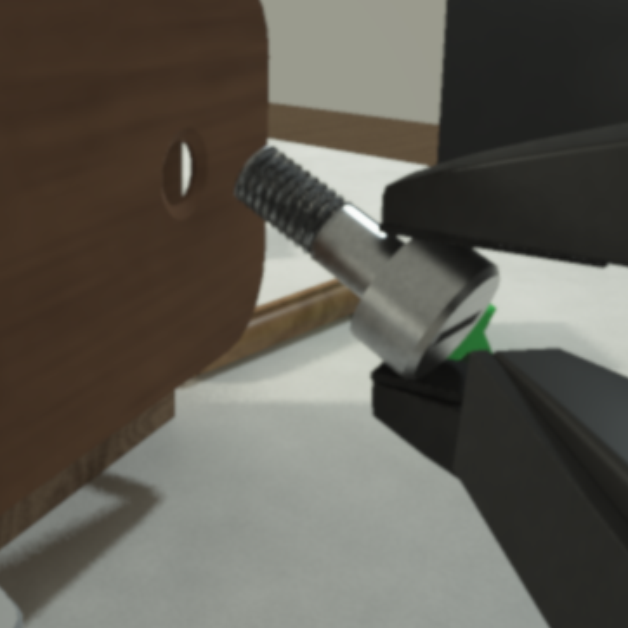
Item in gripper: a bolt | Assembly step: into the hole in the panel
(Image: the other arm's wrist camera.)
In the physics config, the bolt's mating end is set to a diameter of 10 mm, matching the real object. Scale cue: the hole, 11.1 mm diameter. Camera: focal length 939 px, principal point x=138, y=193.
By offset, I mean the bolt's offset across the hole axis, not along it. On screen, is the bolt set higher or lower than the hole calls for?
higher

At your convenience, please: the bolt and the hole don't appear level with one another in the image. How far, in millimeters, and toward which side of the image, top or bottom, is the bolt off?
Toward the top, 2 mm

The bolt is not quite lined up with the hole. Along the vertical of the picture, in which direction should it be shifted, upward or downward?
Downward

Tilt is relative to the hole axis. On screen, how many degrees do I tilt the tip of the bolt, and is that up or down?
28°, down

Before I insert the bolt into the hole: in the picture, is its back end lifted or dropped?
Dropped

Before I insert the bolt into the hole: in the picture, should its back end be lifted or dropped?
Lifted

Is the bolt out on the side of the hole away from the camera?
No

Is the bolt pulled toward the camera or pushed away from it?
pulled

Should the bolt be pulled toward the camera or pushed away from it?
pushed

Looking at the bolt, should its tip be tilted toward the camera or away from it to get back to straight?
toward
